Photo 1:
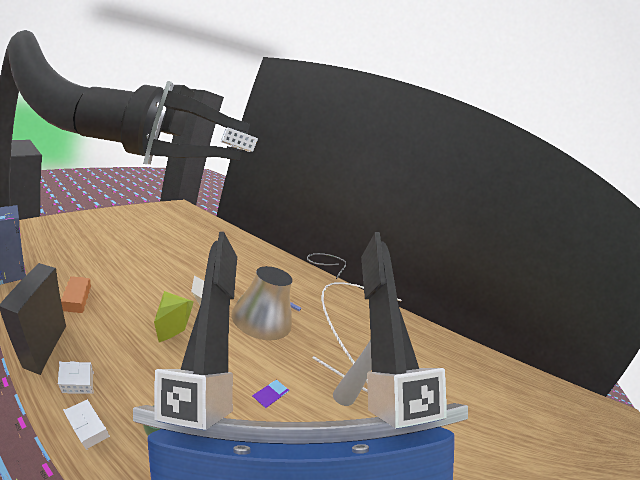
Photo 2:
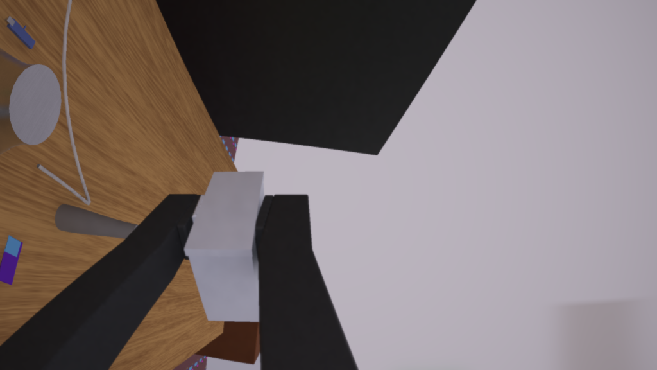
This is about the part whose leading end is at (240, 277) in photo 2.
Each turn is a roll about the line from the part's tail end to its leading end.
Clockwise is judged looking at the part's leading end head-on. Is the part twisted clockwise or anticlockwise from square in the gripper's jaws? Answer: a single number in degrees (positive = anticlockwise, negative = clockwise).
-4
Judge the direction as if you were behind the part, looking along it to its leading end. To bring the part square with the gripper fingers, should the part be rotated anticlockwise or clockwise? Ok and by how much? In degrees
clockwise, 4 degrees
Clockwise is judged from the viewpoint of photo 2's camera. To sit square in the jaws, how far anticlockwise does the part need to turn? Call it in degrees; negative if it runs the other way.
-4
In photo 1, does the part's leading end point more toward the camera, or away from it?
toward
